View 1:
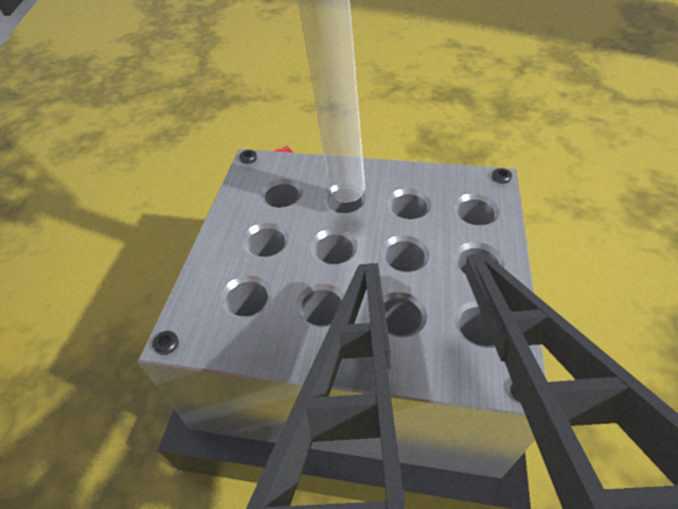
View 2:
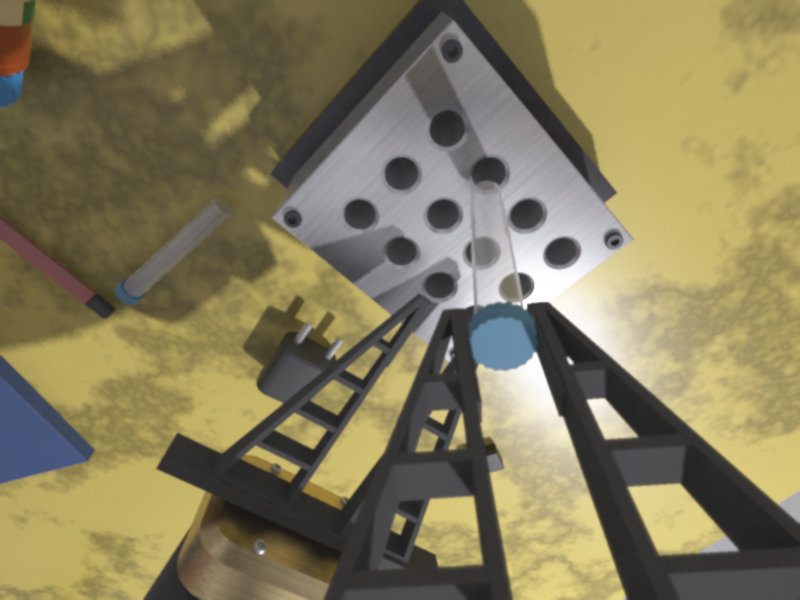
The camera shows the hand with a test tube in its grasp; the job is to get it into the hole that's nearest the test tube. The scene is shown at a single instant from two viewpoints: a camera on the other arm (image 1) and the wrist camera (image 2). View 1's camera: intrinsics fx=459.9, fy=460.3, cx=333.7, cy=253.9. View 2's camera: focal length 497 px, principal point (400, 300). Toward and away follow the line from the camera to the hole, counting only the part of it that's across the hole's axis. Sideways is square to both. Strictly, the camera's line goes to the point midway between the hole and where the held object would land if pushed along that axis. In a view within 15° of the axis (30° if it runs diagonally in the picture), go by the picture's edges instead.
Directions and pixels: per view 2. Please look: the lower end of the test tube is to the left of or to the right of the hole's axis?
Left
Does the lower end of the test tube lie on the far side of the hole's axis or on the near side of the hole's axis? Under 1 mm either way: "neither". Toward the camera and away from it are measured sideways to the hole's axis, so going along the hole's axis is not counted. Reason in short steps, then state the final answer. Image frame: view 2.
View 2: tip at (485, 195), hole at (489, 175)
View 1: tip at (347, 190), hole at (344, 198)
Let g be the gap along the axis, d the offset away from view 2's camera, and s the offset to the right in view 2
s ≈ -3.5 mm
In view 2 it looks 5.4 mm out along the axis: 0.36 g + 0.93 d + 0.03 s = 5.4
In view 1 it looks 2.2 mm out along the axis: 0.73 g - 0.32 d + 0.6 s = 2.2
Solving: g = 7.3 mm, d = 3.1 mm
Answer: Far side
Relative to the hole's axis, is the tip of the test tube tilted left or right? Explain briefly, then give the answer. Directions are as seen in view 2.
Tip at (485, 195)
50 mm back along its center line: (494, 271)
If it were straight, that would be at (515, 271)
The difference has a component of 19.2 px left
At about 4.27 px/mm, that's 19.2 / 4.27 = 4.5 mm
Its tail end leans asin(4.5 / 50) = 5° that way, so its tip points right
Answer: Right
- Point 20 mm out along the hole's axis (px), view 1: (342, 146)
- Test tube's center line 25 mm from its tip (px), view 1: (339, 122)
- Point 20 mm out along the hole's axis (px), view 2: (499, 197)
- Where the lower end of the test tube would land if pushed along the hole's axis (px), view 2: (482, 187)
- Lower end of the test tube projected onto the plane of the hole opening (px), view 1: (348, 208)
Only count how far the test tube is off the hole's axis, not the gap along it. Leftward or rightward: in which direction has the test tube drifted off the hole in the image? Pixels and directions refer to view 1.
Rightward
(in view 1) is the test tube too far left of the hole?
no
